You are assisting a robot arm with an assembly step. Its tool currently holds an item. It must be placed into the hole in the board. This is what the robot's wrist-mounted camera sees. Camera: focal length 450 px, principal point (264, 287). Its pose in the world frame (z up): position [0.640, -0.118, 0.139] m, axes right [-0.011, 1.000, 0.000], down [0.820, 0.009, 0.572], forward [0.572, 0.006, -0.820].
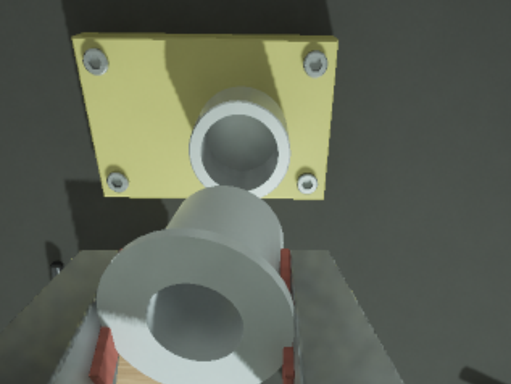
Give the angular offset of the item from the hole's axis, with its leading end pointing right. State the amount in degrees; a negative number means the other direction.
7
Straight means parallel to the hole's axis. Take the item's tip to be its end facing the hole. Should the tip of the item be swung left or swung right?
It should be swung left.
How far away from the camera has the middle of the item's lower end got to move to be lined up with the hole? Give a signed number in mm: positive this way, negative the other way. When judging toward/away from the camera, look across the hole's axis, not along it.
0
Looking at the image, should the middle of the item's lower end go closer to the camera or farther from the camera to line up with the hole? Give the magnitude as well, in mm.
0 mm
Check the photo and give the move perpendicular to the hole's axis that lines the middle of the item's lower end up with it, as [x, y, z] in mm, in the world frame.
[0.0, 0.1, 0.0]
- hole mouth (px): (239, 154)
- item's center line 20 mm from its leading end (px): (200, 308)
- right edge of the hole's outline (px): (277, 161)
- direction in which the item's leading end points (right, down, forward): [0.12, -0.57, 0.82]
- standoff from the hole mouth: 44 mm
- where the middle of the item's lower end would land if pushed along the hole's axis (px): (239, 154)
